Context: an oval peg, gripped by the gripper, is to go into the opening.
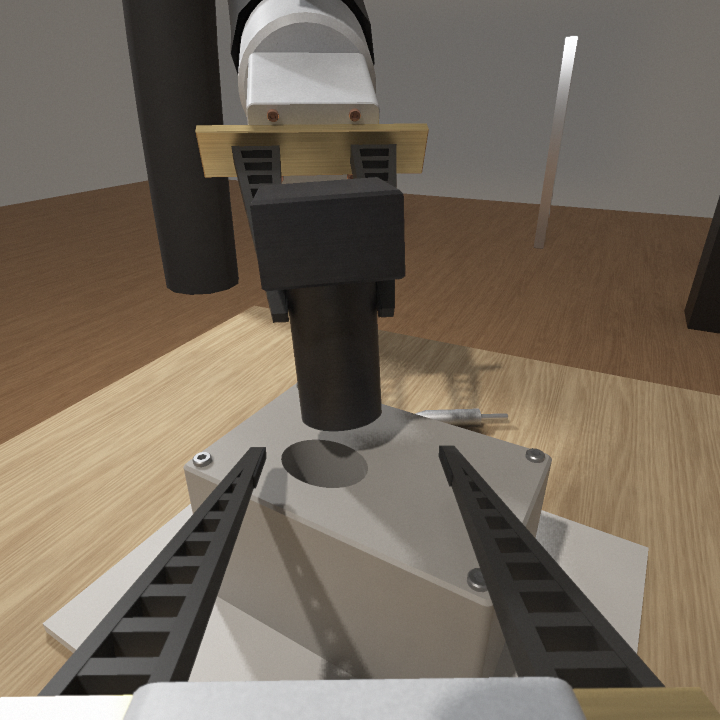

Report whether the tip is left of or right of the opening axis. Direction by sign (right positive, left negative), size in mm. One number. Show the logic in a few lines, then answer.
Tip at [342, 417], opening at [324, 462]
Gap along the axis ≈ 12.0 mm
Pushed straight in, it lands at [342, 444]
Its miss has a component of 19.3 px right
Scale that way ≈ 2.78 px/mm
Offset = 19.3 / 2.78 = 6.9 mm
Answer: 6.9
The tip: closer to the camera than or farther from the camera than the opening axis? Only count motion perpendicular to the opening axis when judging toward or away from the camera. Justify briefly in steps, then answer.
Tip at [342, 417], opening at [324, 462]
Gap along the axis ≈ 12.0 mm
Pushed straight in, it lands at [342, 444]
Its miss has a component of 16.7 px farther from the camera
Scale that way ≈ 1.72 px/mm
Offset = 16.7 / 1.72 = 9.7 mm
Answer: farther
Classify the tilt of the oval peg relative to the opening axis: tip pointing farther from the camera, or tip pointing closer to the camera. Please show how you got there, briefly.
Tip at [342, 417]
50 mm back along its center line: [330, 281]
If it were straight, that would be at [339, 283]
The difference has a component of 2.6 px farther from the camera
At about 1.03 px/mm, that's 2.6 / 1.03 = 2.5 mm
Its top leans asin(2.5 / 50) = 3° that way, so its tip points closer to the camera
Answer: closer
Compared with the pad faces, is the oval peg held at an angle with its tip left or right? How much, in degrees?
3° right
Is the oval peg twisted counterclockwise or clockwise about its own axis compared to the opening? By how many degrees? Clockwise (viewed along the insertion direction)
37° counterclockwise
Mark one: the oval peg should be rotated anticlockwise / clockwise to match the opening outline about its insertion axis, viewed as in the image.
clockwise
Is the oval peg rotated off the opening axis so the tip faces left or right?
right
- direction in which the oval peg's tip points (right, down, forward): [0.06, 0.91, 0.42]
